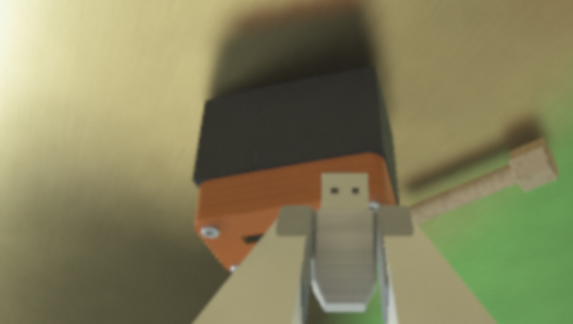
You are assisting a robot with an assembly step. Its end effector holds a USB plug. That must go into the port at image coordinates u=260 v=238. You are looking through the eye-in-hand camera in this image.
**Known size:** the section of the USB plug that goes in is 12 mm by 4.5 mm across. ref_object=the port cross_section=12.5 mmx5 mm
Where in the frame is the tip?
(345, 177)

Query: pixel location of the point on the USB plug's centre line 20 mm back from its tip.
(344, 244)

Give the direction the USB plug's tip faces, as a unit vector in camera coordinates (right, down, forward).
[0.00, -0.88, 0.48]

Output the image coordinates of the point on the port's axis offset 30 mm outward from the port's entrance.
(257, 321)

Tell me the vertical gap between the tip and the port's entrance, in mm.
7.5

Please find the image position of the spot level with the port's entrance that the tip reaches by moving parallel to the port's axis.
(344, 155)

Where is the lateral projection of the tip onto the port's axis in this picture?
(259, 257)

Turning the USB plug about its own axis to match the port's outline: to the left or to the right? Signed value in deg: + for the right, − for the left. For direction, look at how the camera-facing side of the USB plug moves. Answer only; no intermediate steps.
-13

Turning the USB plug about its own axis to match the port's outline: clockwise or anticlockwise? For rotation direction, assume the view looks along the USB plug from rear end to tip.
anticlockwise

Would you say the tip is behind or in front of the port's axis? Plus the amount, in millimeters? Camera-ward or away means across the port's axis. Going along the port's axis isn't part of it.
43.5 mm in front

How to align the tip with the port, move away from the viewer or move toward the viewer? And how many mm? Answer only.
43.5 mm away

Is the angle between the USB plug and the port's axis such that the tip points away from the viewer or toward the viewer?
toward
